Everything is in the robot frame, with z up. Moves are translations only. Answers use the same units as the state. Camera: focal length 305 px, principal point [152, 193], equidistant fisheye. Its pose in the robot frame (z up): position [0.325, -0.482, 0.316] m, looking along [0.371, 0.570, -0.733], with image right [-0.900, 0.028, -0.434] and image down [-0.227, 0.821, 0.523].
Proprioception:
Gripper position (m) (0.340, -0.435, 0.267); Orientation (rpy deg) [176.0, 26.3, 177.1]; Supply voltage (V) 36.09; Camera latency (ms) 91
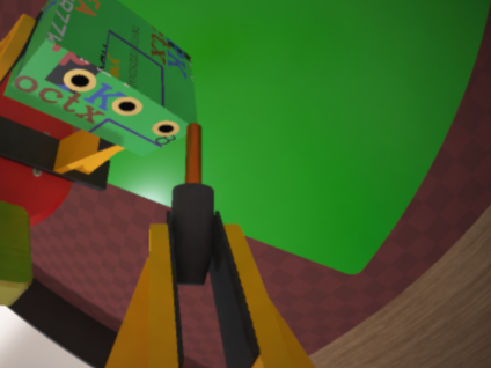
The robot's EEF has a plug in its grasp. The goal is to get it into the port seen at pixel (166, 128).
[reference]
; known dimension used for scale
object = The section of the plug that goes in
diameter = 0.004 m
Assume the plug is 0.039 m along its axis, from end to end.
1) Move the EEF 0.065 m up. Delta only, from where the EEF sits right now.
(0.000, 0.000, 0.065)

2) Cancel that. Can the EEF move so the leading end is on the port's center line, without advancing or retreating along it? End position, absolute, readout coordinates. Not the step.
(0.347, -0.433, 0.269)

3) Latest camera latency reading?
91 ms
